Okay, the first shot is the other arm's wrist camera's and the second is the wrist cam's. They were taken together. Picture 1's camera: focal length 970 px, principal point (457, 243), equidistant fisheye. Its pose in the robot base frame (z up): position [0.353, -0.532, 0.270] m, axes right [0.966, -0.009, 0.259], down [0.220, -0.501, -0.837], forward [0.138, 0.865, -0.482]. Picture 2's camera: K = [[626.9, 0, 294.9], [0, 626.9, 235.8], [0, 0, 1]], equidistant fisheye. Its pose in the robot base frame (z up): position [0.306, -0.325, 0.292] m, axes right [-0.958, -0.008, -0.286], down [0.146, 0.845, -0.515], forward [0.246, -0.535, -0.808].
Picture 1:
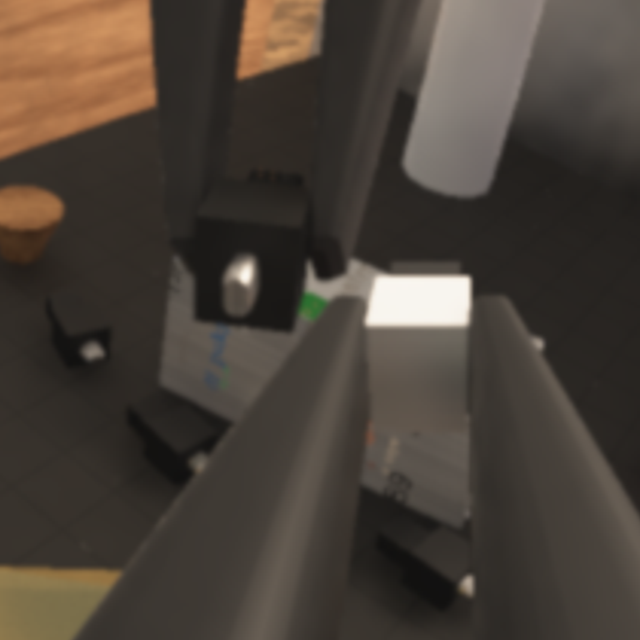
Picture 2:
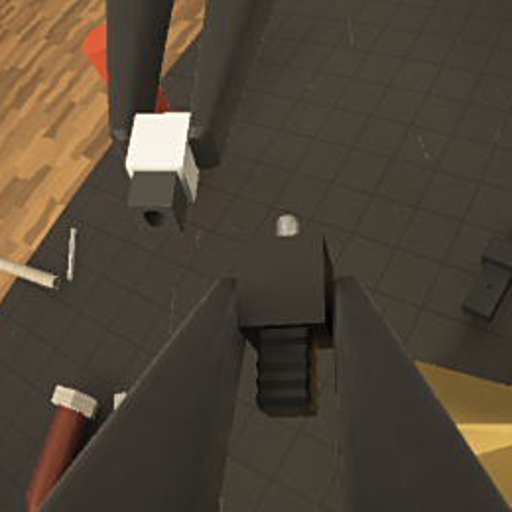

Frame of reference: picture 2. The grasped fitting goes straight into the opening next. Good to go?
No. Swing the grasped fitting's rear end 2° left, pivoting on its tip. Turn it 8° clockwise, as seen from its rear end. Shift the grasped fitting 30 mm left and 6 mm away from the camera. Then push it straight in.

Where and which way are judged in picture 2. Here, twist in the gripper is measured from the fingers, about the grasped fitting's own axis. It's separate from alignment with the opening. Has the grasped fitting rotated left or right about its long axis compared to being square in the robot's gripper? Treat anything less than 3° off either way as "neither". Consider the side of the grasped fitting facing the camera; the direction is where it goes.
left
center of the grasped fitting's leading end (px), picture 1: (235, 297)
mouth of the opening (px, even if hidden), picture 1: (426, 302)
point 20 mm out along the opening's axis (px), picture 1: (432, 252)
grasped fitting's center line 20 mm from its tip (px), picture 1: (256, 248)
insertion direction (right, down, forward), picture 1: [-0.02, 0.39, -0.92]
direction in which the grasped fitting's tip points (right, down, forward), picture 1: [0.02, 0.39, -0.92]
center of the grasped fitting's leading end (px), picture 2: (288, 222)
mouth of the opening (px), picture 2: (156, 219)
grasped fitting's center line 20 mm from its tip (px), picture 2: (288, 305)
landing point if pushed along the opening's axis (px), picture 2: (288, 221)
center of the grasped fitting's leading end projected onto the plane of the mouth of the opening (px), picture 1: (235, 297)
